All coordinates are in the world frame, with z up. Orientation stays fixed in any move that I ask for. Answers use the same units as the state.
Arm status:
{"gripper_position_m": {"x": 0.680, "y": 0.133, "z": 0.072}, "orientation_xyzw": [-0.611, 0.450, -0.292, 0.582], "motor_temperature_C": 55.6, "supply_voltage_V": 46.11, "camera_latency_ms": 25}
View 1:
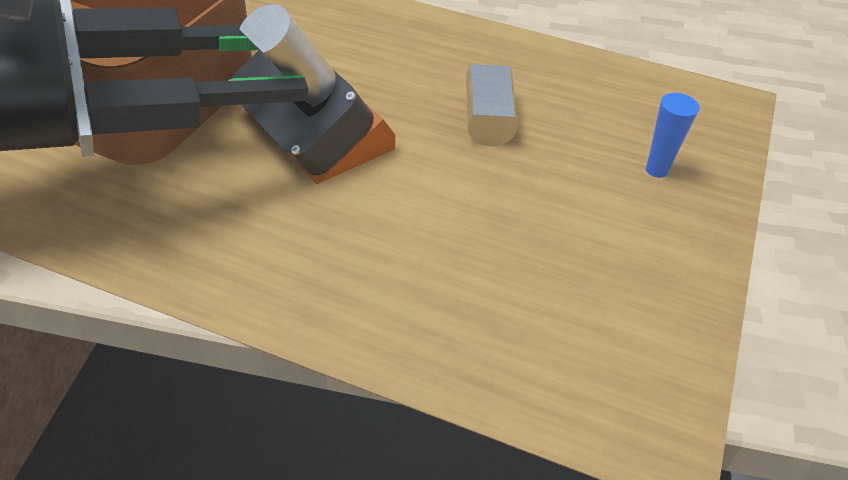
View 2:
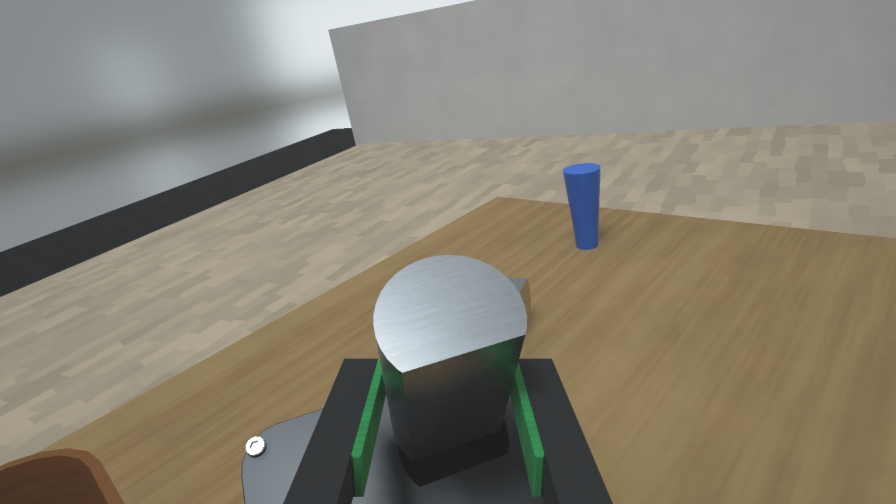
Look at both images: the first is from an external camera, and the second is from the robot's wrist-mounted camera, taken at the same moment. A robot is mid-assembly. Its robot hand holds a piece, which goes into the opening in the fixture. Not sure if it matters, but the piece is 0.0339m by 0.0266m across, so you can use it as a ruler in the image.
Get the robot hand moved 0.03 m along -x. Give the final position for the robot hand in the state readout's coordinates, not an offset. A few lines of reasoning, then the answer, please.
Now at {"x": 0.680, "y": 0.133, "z": 0.072}
Move by {"x": -0.030, "y": 0.000, "z": 0.000}
x: 0.680 - 0.030 = 0.650
y: 0.133 + 0.000 = 0.133
z: 0.072 + 0.000 = 0.072
Answer: {"x": 0.650, "y": 0.133, "z": 0.072}
